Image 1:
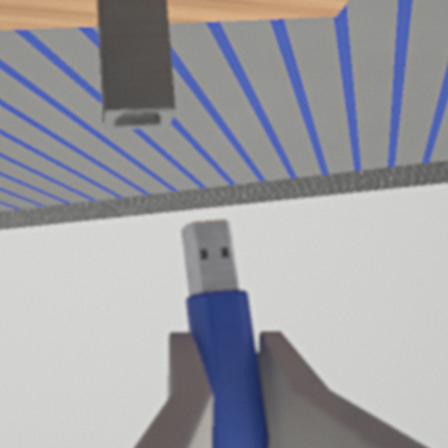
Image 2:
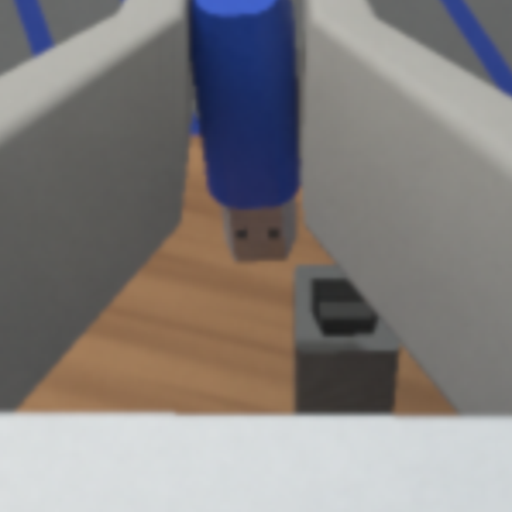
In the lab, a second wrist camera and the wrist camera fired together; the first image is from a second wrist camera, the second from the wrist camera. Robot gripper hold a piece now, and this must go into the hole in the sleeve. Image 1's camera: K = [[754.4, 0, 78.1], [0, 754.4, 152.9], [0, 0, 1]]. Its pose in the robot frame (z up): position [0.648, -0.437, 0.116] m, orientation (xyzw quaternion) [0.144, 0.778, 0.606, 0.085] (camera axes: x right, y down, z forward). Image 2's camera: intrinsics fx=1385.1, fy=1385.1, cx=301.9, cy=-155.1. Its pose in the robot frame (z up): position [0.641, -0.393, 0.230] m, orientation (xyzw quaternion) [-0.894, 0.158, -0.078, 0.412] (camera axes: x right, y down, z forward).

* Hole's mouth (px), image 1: (138, 119)
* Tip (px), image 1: (206, 223)
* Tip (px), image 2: (261, 234)
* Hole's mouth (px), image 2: (346, 306)
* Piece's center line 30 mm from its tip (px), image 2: (244, 60)
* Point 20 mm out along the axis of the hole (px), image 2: (351, 210)
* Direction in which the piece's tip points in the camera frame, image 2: [0.04, 0.75, 0.66]
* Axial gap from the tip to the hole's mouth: 20 mm
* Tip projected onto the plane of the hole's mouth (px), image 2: (262, 330)
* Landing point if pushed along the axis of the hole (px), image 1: (196, 112)
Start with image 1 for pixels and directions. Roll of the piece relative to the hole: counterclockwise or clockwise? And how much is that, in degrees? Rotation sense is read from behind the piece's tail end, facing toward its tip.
Clockwise, 1 deg
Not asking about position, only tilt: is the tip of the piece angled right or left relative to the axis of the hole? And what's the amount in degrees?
Left, 3 deg
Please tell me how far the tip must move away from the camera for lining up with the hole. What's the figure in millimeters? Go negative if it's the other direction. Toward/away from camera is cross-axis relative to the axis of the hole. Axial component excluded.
2
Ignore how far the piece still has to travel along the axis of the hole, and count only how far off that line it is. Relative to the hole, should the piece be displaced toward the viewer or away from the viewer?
Away from the viewer
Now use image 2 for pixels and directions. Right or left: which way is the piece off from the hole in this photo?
It's off to the left.
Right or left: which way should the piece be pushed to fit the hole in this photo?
It should be pushed to the right.
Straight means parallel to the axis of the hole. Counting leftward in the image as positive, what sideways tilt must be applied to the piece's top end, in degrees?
-2°
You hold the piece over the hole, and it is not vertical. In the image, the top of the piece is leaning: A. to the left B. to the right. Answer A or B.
A
